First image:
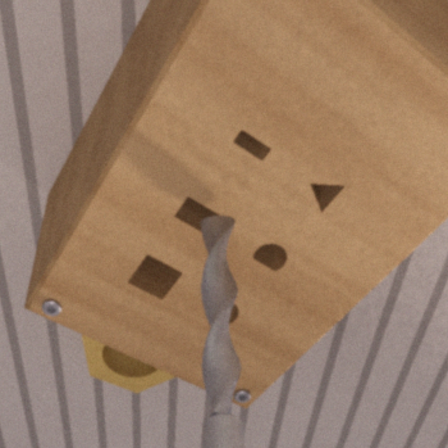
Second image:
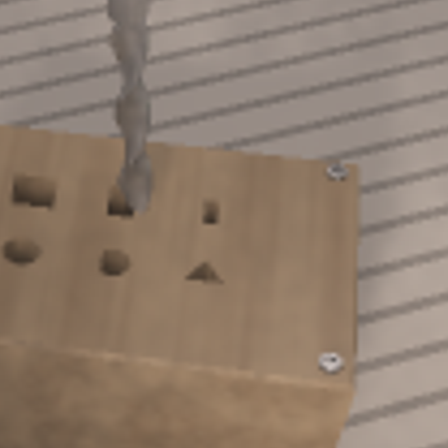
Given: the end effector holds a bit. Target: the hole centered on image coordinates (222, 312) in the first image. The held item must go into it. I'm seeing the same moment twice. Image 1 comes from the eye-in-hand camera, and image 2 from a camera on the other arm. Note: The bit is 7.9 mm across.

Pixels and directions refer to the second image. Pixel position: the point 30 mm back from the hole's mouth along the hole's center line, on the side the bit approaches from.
[28, 143]
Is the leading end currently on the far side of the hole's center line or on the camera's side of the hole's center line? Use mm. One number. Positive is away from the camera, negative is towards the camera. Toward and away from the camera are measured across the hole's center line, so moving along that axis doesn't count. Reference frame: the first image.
-28.8
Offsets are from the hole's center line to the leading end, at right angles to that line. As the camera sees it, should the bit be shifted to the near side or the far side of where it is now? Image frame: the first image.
the far side
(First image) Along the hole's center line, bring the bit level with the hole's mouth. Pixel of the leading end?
[217, 213]
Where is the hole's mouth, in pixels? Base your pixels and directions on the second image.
[21, 251]
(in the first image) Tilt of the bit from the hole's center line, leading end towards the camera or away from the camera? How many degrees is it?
9 deg towards
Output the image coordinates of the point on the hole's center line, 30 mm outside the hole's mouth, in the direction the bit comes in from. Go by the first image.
[224, 399]
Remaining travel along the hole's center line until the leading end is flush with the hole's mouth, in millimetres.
2.9 mm
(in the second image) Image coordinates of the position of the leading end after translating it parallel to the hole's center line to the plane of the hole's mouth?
[134, 211]
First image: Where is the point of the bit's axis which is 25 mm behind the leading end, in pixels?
[220, 310]
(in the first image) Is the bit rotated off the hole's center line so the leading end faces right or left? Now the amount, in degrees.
0 deg
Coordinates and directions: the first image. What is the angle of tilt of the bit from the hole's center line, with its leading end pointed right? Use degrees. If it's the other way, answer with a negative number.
0
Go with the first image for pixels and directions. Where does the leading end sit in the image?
[217, 221]
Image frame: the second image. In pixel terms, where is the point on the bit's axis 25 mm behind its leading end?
[132, 118]
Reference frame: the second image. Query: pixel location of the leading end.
[135, 201]
